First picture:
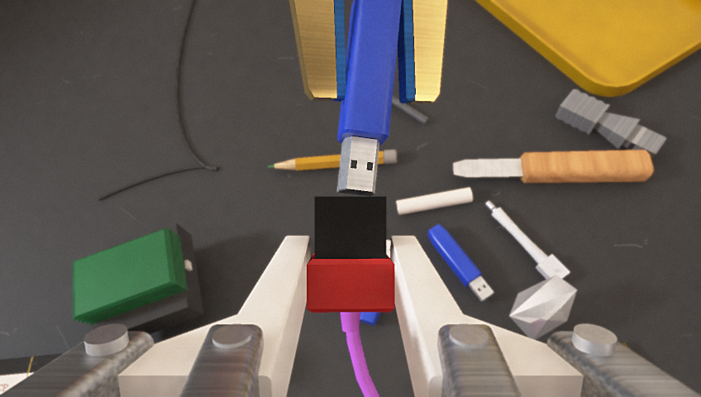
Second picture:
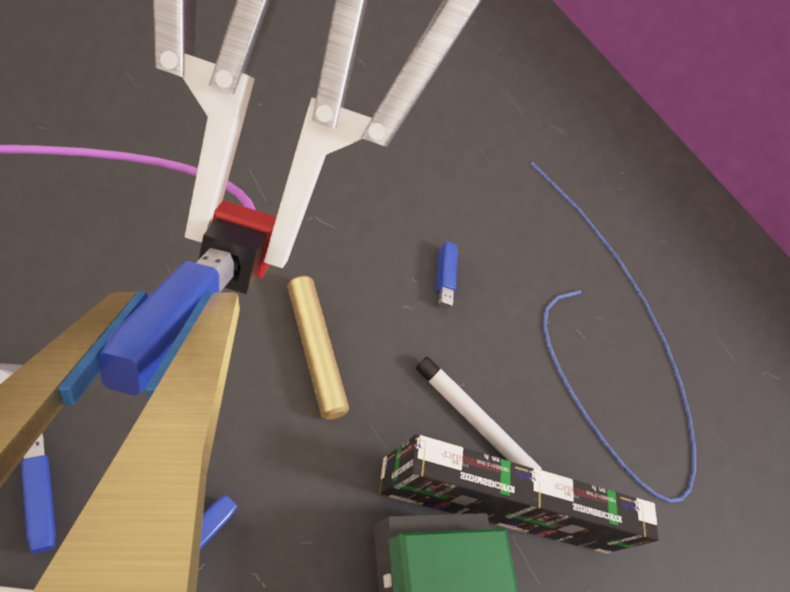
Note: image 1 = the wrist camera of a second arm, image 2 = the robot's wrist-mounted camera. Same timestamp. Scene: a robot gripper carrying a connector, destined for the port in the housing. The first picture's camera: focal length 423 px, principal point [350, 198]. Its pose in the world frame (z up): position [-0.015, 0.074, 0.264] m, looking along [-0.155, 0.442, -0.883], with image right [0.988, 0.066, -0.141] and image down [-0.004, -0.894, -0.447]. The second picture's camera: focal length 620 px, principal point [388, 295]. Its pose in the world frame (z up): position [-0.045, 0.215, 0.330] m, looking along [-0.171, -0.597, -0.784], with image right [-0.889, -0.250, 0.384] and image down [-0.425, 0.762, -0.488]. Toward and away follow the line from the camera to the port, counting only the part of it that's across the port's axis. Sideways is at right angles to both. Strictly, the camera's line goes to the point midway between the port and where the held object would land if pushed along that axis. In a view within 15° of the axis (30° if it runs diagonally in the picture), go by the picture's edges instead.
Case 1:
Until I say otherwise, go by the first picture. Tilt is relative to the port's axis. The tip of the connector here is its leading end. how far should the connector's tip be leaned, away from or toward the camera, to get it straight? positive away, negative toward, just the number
+5°
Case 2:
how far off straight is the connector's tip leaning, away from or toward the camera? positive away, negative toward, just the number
-5°
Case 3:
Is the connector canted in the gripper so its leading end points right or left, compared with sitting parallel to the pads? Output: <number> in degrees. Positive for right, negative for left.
-10
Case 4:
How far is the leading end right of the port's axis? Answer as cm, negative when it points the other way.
0.14
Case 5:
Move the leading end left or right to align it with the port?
Left
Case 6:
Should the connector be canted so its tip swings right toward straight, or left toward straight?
Right
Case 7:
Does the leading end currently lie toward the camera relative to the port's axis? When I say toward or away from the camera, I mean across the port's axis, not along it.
Yes
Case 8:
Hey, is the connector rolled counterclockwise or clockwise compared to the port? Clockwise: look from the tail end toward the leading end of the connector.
Counterclockwise
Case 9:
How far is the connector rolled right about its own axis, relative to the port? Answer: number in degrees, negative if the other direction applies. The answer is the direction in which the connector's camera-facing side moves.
8
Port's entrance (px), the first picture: [350, 196]
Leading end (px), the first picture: [356, 192]
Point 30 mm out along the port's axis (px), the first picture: [349, 64]
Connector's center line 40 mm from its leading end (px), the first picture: [373, 22]
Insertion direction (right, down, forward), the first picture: [0.00, 1.00, -0.01]
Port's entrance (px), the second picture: [225, 265]
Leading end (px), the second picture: [220, 261]
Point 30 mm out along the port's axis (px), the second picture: [188, 319]
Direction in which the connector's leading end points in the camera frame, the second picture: [0.18, -0.51, 0.84]
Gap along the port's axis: 0.08 cm
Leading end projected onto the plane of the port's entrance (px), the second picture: [221, 260]
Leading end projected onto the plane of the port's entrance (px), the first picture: [356, 196]
